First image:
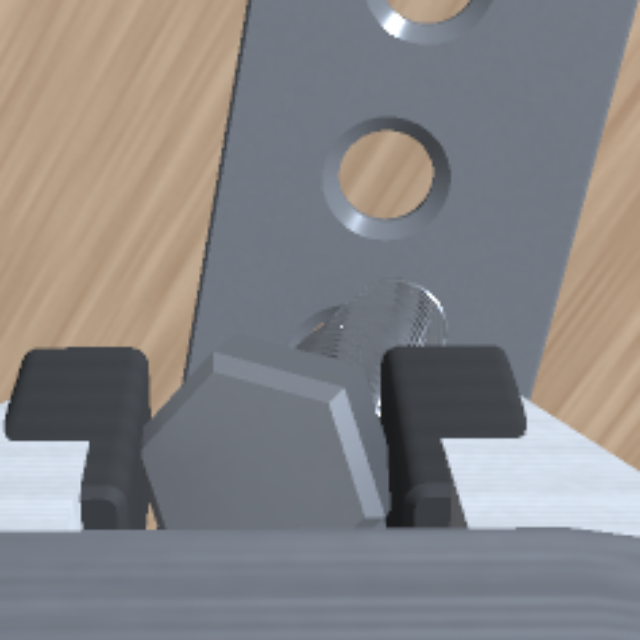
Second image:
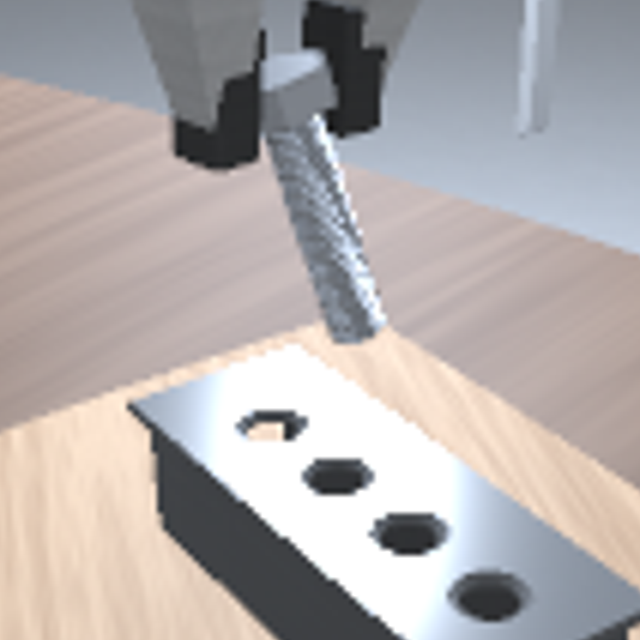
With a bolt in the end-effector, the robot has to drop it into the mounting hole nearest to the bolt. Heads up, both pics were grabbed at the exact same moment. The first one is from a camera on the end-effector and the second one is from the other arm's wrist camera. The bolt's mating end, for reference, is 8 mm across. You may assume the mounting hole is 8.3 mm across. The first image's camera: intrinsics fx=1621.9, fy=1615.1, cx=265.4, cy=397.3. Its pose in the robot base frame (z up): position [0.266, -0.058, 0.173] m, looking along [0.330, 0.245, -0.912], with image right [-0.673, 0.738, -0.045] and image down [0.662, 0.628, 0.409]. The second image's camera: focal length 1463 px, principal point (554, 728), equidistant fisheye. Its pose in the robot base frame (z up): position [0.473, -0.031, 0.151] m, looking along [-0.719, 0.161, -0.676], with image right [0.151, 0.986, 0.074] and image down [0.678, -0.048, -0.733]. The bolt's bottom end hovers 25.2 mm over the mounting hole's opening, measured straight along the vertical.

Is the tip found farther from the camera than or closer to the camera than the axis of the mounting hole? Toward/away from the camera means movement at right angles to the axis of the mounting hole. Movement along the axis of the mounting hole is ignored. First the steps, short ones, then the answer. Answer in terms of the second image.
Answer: The second image: tip at (358, 330), mounting hole at (336, 475)
The first image: tip at (397, 328), mounting hole at (386, 179)
Let g be the gap along the axis, d the offset away from the second image's camera, and s the offset to the right in the second image
s ≈ 3.1 mm
In the second image it looks 19.7 mm out along the axis: 0.84 g + 0.54 d = 19.7
In the first image it looks 11.1 mm out along the axis: 0.28 g - 0.61 d + 0.74 s = 11.1
Solving: g = 25.3 mm, d = -2.8 mm
So: Closer

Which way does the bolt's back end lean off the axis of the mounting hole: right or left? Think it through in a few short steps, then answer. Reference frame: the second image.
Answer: Tip at (358, 330)
30 mm back along its center line: (294, 133)
If it were straight, that would be at (360, 120)
The difference has a component of 65.5 px left
At about 8.06 px/mm, that's 65.5 / 8.06 = 8.1 mm
Its back end leans asin(8.1 / 30) = 16° that way, so its tip points right
So: Left

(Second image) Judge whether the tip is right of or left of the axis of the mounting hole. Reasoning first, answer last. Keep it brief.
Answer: Tip at (358, 330), mounting hole at (336, 475)
Gap along the axis ≈ 25.2 mm
Pushed straight in, it lands at (358, 485)
Its miss has a component of 21.5 px right
Scale that way ≈ 6.91 px/mm
Offset = 21.5 / 6.91 = 3.1 mm
So: Right

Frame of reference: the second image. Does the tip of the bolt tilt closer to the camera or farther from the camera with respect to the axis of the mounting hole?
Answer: Farther
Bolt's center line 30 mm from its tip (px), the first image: (293, 438)
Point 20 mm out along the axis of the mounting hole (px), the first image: (392, 253)
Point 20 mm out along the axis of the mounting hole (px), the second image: (335, 354)
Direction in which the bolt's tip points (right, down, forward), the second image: [0.19, 0.66, 0.72]
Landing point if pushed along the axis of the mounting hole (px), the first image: (389, 224)

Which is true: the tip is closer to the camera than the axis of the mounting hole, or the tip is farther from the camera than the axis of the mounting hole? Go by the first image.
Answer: Farther
